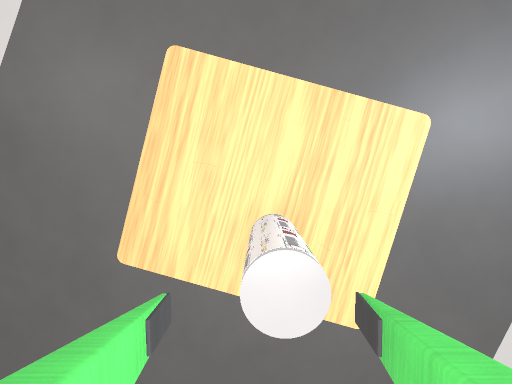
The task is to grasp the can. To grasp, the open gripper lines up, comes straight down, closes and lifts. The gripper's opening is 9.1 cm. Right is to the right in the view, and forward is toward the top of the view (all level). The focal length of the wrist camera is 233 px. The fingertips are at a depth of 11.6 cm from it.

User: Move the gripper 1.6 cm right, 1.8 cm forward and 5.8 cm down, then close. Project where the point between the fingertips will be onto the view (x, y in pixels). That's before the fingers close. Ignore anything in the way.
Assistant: [283, 239]

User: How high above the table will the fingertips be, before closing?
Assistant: 9.6 cm

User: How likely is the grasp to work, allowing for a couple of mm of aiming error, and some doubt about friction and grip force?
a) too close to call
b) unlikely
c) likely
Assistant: a

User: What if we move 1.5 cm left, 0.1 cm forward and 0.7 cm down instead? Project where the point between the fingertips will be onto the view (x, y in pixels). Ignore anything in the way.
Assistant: [233, 296]

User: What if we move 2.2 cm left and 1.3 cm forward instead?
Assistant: [218, 282]

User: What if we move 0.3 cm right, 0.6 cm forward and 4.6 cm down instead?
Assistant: [265, 262]

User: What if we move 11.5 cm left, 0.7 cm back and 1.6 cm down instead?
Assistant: [63, 300]
